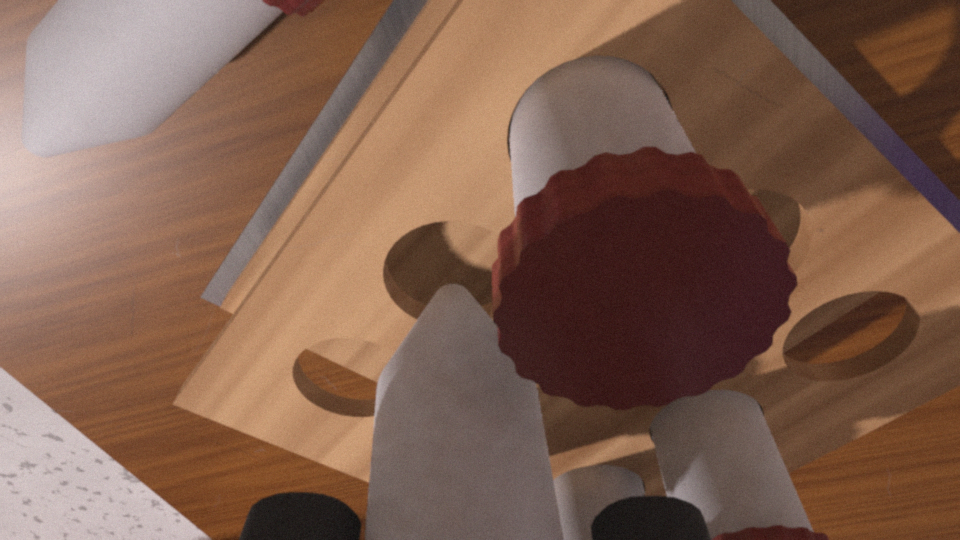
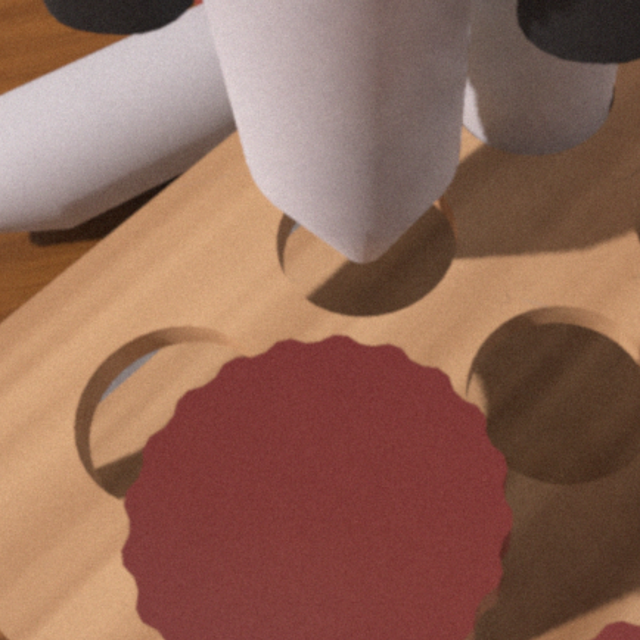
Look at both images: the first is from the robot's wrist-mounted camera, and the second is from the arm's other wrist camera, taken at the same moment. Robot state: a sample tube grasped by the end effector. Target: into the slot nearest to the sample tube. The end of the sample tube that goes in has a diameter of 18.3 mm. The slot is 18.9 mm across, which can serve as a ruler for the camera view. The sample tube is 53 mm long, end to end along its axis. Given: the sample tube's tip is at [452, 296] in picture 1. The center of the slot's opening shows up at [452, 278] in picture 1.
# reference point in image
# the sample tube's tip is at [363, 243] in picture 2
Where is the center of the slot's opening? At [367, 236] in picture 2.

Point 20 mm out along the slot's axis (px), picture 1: [445, 394]
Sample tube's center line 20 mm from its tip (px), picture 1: [458, 416]
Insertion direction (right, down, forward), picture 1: [0.00, -0.63, 0.77]
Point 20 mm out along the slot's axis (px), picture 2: [339, 107]
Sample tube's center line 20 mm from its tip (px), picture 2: [351, 113]
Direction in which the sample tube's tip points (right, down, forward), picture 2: [-0.08, 0.38, 0.92]
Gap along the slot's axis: 1.6 mm
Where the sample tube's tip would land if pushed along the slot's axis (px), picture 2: [364, 252]
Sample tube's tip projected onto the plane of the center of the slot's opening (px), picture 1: [452, 288]
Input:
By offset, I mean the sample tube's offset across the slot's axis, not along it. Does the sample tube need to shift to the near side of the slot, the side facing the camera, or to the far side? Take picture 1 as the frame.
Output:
near
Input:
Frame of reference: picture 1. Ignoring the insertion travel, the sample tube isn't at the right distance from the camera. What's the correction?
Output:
Bring it closer to the camera.
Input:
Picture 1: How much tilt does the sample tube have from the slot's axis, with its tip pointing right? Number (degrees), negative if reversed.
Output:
-4.1
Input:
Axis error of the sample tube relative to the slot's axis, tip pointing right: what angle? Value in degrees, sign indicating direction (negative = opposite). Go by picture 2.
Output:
-3.9
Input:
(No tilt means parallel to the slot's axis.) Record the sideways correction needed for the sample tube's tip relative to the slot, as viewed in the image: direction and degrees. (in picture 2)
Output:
Right, 3.9°
